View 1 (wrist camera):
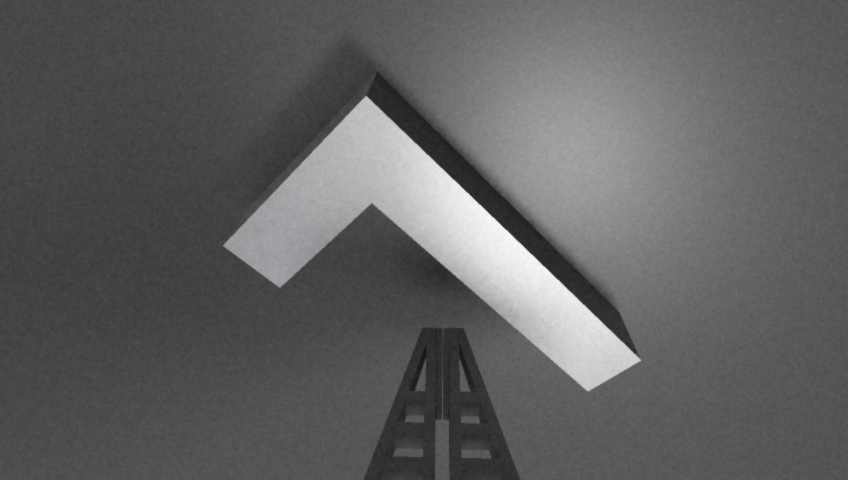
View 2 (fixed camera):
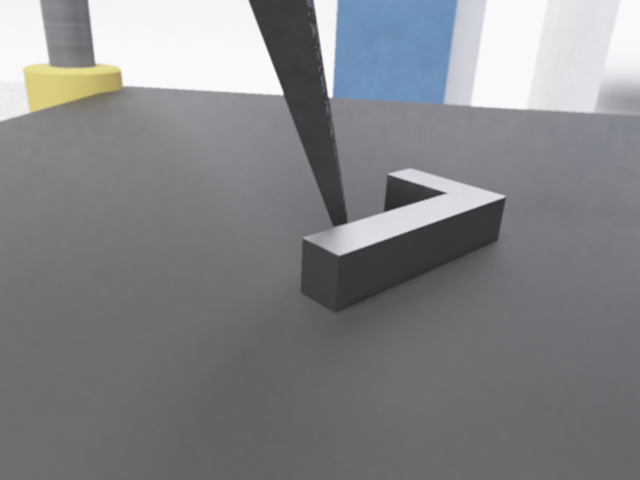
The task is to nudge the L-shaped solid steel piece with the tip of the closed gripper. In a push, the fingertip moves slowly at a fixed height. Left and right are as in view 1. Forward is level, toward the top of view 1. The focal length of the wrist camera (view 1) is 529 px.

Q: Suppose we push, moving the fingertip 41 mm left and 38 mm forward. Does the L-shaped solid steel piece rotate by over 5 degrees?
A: Yes

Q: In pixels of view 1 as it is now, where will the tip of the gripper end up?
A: (257, 194)

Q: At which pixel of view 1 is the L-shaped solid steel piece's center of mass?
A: (444, 234)
